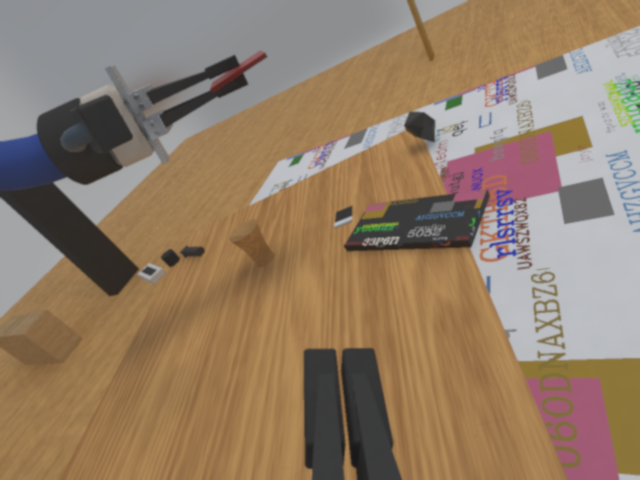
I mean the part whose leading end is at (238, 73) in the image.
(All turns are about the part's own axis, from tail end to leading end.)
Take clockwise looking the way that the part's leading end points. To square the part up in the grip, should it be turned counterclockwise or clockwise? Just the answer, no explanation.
counterclockwise

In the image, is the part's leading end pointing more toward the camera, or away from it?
toward

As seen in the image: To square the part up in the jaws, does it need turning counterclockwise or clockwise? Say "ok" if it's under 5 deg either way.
clockwise

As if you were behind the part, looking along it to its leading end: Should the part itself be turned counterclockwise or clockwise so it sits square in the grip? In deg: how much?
8 deg counterclockwise

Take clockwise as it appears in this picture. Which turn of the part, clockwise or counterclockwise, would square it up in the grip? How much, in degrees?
8 deg clockwise
